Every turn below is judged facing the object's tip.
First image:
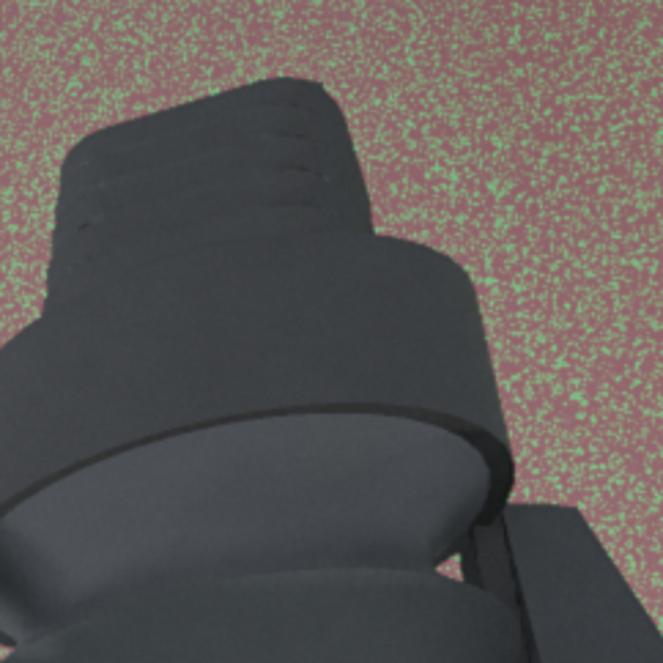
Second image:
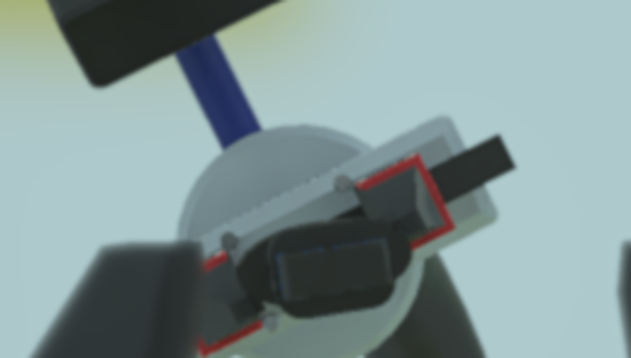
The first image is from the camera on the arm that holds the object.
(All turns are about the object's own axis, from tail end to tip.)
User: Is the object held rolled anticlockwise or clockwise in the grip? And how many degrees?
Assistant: 18° clockwise
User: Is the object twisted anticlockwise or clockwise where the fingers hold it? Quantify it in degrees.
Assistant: 18° clockwise
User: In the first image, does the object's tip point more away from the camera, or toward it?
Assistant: Away
